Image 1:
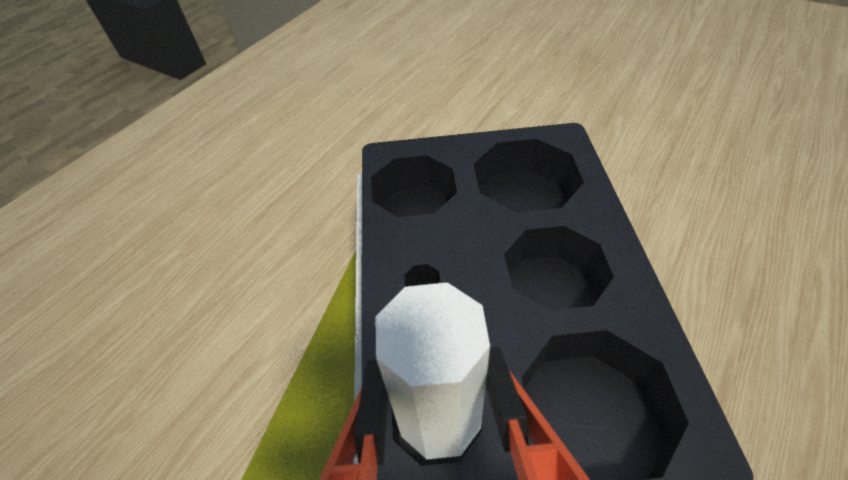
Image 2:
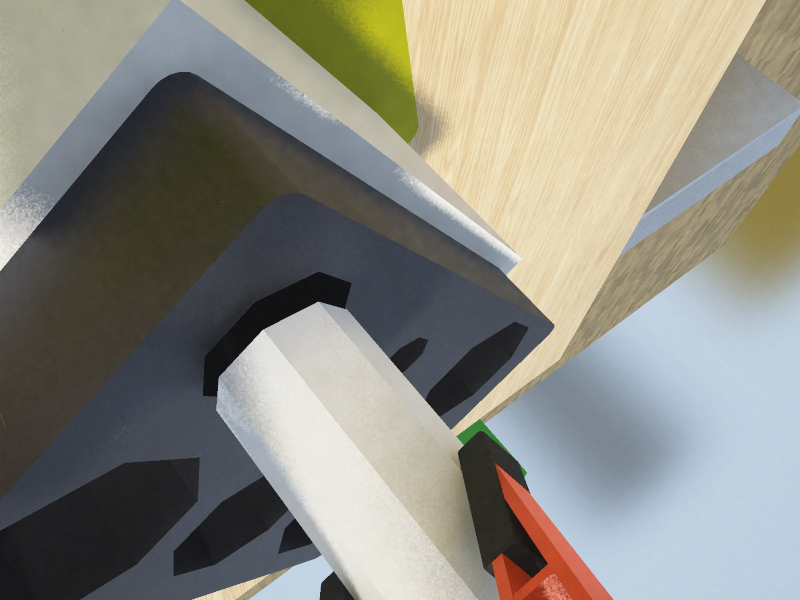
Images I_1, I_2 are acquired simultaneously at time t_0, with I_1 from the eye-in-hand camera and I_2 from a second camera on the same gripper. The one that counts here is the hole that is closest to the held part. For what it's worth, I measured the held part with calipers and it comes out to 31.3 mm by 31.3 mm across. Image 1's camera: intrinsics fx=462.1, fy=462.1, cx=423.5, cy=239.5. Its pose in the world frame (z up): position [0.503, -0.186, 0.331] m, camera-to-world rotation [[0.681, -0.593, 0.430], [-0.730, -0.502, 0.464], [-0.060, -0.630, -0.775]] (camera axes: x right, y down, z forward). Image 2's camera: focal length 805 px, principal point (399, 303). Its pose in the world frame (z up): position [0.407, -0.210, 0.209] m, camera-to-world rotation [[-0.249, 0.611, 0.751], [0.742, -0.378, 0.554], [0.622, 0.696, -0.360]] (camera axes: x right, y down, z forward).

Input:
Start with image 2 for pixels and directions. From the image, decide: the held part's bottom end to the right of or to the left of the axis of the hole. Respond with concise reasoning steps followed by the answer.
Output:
Tip at (282, 359), hole at (278, 338)
Gap along the axis ≈ 4.6 mm
Pushed straight in, it lands at (270, 343)
Its miss has a component of 9.5 px to the left
Scale that way ≈ 4.81 px/mm
Offset = 9.5 / 4.81 = 2.0 mm
=> Left

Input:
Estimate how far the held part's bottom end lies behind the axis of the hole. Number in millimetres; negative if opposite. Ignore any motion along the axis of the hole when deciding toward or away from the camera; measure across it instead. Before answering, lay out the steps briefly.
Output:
Image 2: tip at (282, 359), hole at (278, 338)
Image 1: tip at (439, 416), hole at (435, 416)
Let g be the gap along the axis, d the offset away from image 2's camera, and s the offset to the right in image 2
s ≈ -2.0 mm
In image 2 it looks 3.9 mm out along the axis: 0.91 g + 0.42 d = 3.9
In image 1 it looks 0.1 mm out along the axis: 0.31 g + 0.88 d + 0.35 s = 0.1
Solving: g = 4.6 mm, d = -0.7 mm
=> -0.7

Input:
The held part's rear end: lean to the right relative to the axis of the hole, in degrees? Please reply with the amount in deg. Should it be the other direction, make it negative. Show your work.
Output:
Tip at (282, 359)
50 mm back along its center line: (437, 553)
If it were straight, that would be at (436, 553)
The difference has a component of 0.4 px to the right
At about 5.46 px/mm, that's 0.4 / 5.46 = 0.1 mm
Its rear end leans asin(0.1 / 50) = 0° that way
=> 0

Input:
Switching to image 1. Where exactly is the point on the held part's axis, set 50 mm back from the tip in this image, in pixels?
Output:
(434, 362)

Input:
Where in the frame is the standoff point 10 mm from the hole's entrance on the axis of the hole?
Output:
(434, 408)

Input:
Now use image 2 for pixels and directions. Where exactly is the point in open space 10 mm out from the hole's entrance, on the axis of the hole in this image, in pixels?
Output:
(306, 372)

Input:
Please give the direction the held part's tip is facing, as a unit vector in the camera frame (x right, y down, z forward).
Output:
[-0.62, -0.70, 0.36]

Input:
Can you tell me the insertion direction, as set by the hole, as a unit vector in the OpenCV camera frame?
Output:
[-0.62, -0.70, 0.36]

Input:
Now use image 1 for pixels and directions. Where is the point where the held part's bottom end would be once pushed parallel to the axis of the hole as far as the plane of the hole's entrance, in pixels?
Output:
(439, 419)

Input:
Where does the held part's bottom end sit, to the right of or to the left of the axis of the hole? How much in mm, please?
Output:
Right, 1.6 mm

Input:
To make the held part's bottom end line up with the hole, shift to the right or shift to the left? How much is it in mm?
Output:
Left, 1.6 mm
